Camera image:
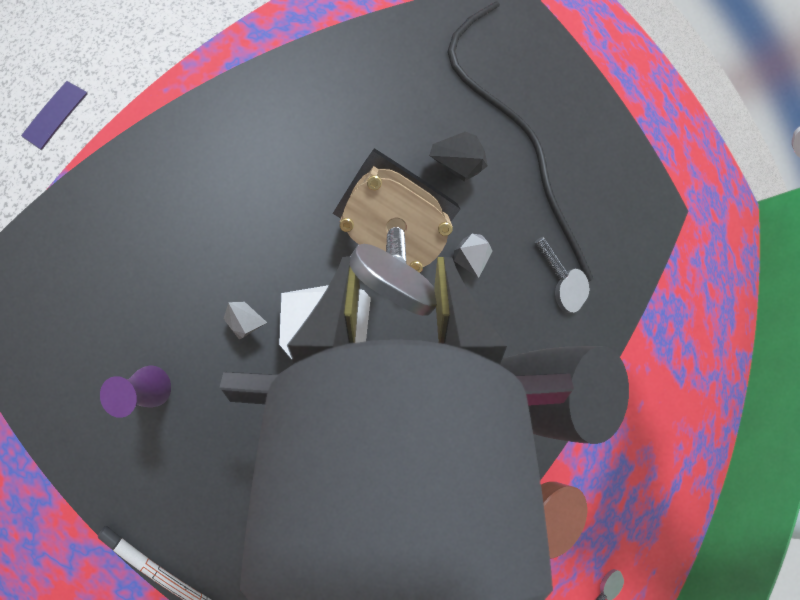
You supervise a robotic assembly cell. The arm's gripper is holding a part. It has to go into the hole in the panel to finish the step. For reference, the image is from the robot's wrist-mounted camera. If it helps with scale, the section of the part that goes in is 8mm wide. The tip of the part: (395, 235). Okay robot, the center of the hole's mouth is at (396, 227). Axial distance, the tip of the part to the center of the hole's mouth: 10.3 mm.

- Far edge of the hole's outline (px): (396, 236)
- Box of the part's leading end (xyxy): [387, 227, 404, 243]
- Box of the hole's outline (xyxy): [386, 218, 405, 236]
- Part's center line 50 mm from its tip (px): (395, 287)
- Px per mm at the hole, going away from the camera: 2.0
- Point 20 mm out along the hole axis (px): (396, 243)
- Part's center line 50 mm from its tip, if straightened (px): (395, 287)
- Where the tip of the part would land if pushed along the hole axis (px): (395, 227)
